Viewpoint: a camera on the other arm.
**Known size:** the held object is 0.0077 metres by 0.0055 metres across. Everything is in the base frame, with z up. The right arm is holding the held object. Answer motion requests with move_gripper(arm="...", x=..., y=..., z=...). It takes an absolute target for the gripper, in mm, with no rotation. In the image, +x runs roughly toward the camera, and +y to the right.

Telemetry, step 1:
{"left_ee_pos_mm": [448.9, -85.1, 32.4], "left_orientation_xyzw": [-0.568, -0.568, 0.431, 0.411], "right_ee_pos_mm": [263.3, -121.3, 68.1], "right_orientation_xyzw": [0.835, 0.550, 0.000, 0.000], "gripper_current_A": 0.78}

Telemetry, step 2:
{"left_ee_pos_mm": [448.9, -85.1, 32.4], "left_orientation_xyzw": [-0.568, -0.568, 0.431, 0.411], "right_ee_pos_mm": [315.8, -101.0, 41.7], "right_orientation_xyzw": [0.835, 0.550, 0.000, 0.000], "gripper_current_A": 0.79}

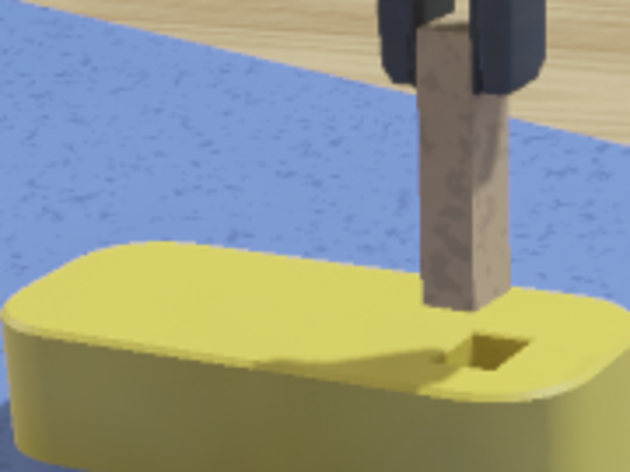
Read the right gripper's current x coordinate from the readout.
315.8
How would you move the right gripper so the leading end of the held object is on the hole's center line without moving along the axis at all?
move_gripper(arm="right", x=313.4, y=-99.9, z=41.7)
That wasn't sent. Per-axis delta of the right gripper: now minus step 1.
[52.5, 20.3, -26.4]
